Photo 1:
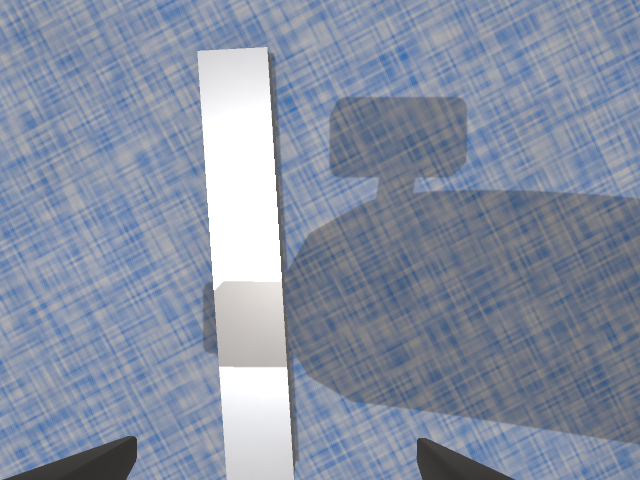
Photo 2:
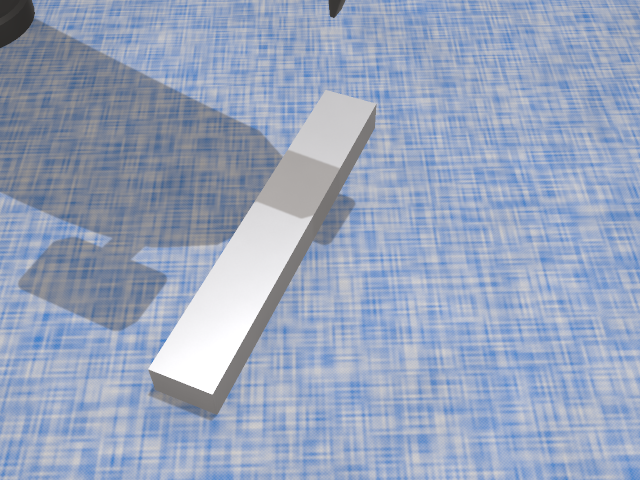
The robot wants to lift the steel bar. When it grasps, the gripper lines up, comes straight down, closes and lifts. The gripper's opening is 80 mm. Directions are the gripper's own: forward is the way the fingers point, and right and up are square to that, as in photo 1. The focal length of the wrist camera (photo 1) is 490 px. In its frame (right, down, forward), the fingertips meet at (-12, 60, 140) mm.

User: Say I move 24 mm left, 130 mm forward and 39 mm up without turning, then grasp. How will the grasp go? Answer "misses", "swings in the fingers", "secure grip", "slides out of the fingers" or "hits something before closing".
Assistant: secure grip

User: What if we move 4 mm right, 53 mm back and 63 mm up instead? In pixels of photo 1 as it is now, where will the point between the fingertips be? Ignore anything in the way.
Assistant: (279, 239)

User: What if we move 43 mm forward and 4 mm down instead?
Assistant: (285, 405)
